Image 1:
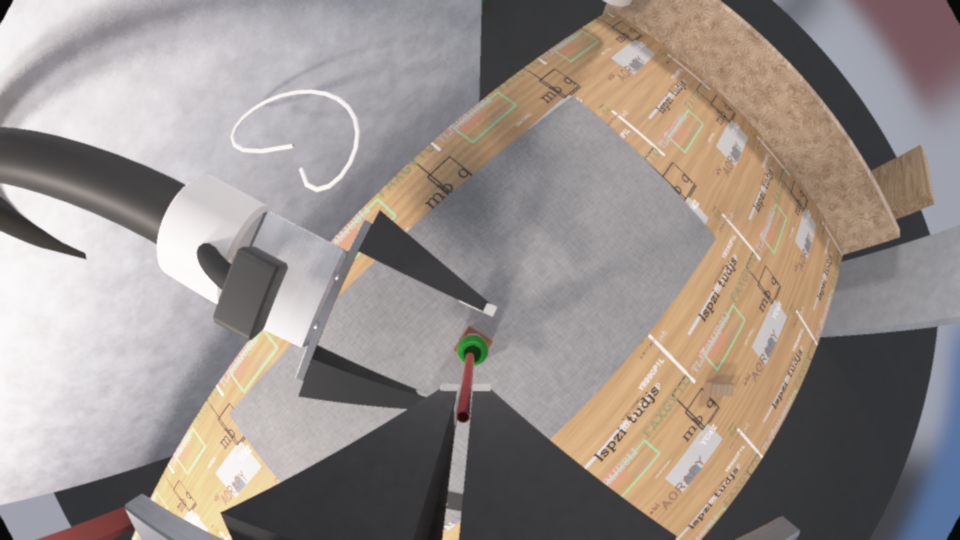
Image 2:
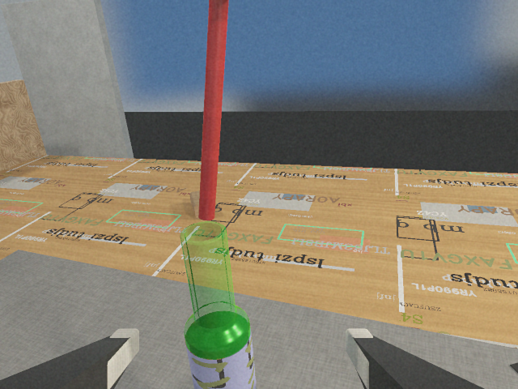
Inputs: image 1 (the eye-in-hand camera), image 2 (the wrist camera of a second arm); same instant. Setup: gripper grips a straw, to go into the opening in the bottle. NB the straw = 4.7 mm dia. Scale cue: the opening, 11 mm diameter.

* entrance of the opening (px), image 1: [472, 354]
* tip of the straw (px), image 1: [470, 356]
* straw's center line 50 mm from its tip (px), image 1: [466, 385]
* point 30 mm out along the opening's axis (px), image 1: [472, 358]
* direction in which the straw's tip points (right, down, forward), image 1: [0.00, 0.00, 1.00]
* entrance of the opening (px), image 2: [203, 231]
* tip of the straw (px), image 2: [206, 217]
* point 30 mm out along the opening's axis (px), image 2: [188, 133]
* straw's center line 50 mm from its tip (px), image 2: [217, 30]
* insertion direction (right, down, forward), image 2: [0.07, 0.91, 0.41]
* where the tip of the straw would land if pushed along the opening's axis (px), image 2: [208, 232]
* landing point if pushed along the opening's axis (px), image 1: [470, 356]

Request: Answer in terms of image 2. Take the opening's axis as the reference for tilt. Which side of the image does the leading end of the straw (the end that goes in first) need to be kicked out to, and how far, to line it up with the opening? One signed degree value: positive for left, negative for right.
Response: -10.2°

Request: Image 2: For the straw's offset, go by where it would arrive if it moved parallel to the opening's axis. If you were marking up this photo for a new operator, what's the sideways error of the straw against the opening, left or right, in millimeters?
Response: Right, 1.6 mm

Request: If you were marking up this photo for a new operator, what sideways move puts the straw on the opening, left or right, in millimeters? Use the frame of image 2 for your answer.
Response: Left, 1.6 mm

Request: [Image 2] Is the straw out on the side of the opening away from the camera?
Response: No

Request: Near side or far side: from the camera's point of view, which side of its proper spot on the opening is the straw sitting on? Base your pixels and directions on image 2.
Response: Near side

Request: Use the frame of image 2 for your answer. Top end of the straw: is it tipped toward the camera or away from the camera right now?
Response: away

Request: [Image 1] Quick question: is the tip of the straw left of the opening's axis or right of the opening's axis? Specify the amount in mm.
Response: left, 1.4 mm

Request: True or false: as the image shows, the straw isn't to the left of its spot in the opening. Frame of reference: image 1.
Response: False
